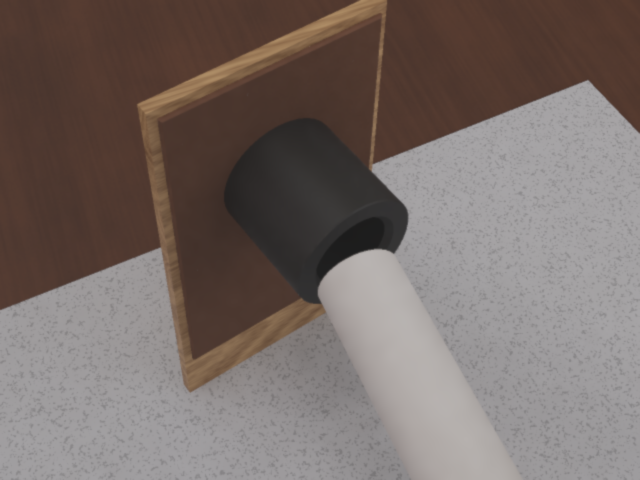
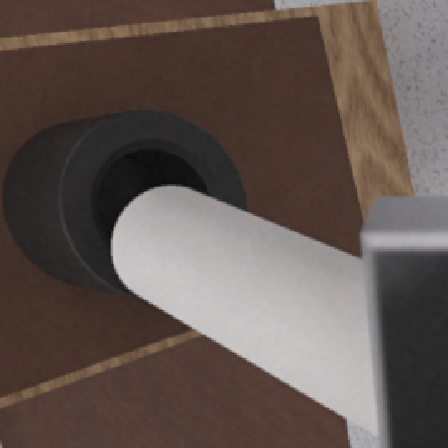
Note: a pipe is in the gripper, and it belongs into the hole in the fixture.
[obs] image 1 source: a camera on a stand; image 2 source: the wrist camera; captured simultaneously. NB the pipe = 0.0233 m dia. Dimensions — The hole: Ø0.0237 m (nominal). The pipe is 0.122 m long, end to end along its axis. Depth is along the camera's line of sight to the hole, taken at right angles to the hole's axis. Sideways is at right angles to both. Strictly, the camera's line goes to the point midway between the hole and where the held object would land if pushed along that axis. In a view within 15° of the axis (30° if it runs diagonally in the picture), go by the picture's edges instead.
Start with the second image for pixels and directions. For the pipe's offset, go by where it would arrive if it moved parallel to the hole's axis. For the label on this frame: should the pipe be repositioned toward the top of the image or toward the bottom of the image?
Top

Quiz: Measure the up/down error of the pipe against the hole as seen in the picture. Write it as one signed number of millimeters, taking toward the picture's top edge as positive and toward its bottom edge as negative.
-7.2 mm

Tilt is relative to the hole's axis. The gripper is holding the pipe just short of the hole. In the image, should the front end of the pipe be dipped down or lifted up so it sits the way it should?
down

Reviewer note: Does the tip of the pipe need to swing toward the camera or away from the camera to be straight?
The tip needs to swing 5° away from the camera.

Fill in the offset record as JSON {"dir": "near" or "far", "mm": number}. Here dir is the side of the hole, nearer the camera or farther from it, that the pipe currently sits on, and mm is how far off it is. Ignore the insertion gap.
{"dir": "near", "mm": 2.1}

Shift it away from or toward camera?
Away
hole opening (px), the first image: (354, 253)
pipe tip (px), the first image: (357, 278)
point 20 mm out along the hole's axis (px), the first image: (399, 302)
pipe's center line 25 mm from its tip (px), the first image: (398, 353)
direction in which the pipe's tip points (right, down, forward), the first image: [-0.39, -0.75, 0.54]
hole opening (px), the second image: (161, 208)
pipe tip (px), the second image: (171, 245)
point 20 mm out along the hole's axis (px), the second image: (206, 209)
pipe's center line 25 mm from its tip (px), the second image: (241, 280)
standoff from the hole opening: 9.3 mm
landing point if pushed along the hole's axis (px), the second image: (151, 243)
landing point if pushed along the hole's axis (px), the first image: (337, 255)

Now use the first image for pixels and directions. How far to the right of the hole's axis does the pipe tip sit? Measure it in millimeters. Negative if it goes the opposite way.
-3.9

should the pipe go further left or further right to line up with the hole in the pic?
further right
